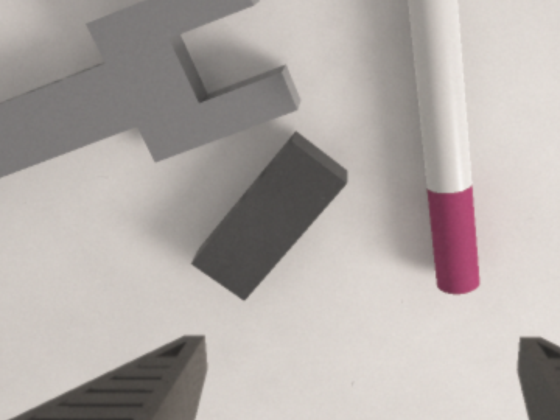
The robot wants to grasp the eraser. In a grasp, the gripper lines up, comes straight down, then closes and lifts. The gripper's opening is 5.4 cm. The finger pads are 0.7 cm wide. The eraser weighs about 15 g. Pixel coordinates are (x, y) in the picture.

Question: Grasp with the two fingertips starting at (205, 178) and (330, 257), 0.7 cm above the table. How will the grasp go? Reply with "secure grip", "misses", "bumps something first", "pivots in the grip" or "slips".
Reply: secure grip
